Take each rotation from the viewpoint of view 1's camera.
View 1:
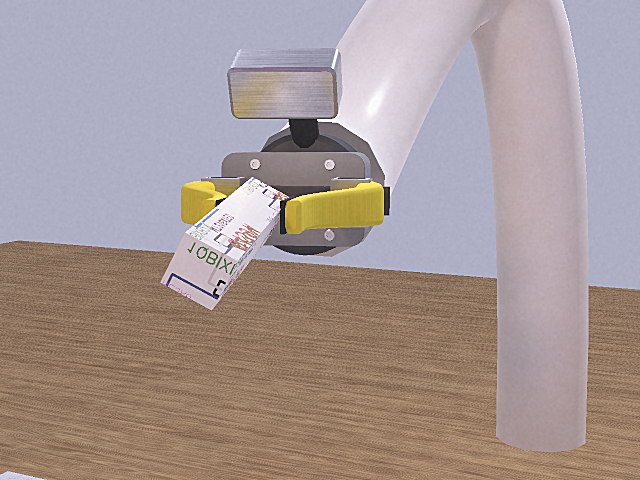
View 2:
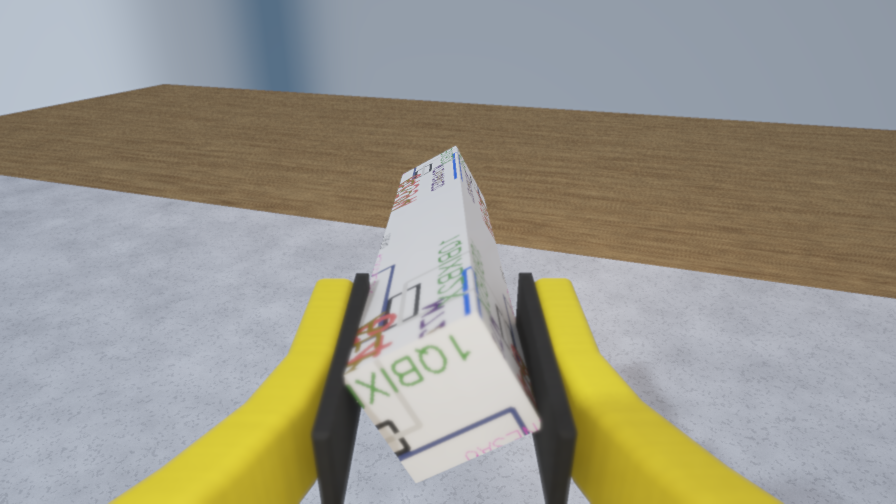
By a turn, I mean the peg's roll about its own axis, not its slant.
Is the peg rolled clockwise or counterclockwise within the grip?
clockwise
